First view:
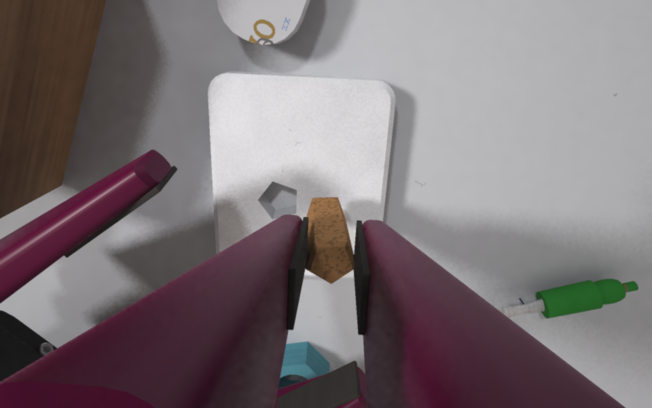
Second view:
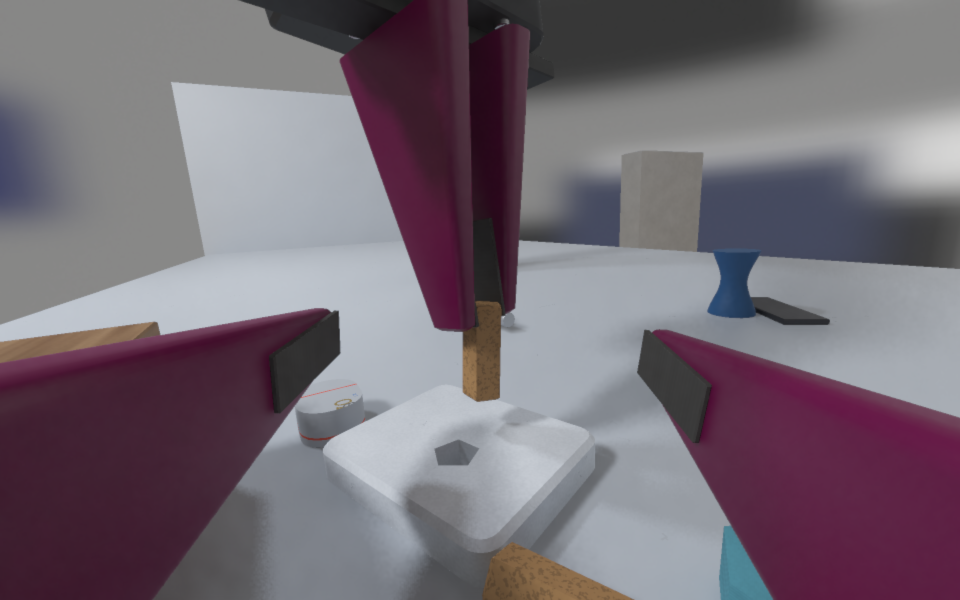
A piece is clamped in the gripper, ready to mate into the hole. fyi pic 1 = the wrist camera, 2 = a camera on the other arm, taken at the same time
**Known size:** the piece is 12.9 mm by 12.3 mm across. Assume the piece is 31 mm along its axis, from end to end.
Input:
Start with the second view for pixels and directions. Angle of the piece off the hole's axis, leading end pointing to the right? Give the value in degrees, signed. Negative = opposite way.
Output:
-3
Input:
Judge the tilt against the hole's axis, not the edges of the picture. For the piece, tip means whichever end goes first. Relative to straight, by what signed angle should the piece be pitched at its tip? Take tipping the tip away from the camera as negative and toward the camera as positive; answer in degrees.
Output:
-2°
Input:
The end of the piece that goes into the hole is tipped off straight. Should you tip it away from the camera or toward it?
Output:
away
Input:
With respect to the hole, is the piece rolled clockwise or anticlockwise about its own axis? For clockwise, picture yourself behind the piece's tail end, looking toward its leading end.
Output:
Anticlockwise
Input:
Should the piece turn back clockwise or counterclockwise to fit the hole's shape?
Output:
clockwise
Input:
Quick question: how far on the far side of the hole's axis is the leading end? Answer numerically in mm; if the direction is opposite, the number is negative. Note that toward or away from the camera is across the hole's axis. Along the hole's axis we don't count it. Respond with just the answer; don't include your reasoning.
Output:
13
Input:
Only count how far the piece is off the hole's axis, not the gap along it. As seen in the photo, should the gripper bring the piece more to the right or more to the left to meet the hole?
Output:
It should bring it more to the left.
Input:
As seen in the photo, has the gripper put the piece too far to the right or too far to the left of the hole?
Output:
It has put it too far to the right.
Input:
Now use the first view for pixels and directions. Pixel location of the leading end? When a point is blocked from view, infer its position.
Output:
(325, 212)
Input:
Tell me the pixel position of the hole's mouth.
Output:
(279, 201)
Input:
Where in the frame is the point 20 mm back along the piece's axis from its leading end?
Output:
(328, 242)
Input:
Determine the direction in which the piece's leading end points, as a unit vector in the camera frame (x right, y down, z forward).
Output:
[-0.04, -0.38, 0.93]
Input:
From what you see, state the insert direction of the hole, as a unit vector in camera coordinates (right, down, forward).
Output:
[0.02, -0.36, 0.93]
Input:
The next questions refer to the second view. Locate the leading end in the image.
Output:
(482, 395)
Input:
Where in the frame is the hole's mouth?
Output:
(455, 452)
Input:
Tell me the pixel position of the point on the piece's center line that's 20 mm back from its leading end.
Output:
(483, 337)
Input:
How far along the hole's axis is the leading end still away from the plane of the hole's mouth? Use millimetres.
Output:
12 mm
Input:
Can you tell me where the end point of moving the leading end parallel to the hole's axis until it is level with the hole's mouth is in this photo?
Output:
(484, 428)
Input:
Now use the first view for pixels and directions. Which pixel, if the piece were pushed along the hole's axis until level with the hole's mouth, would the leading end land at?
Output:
(325, 198)
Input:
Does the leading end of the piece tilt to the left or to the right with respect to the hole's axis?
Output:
Left
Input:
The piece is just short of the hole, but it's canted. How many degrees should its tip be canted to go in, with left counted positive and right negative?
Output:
-4°
